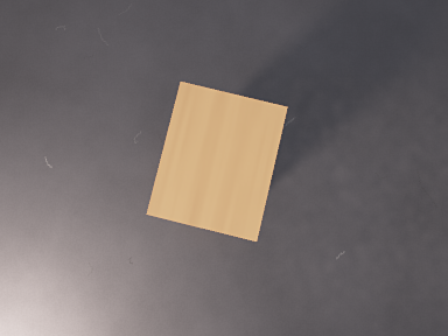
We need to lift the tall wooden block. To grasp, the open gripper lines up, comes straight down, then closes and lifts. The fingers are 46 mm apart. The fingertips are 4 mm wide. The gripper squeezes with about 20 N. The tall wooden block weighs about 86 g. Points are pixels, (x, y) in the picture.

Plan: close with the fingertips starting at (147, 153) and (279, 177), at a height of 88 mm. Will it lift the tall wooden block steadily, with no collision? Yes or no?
Yes
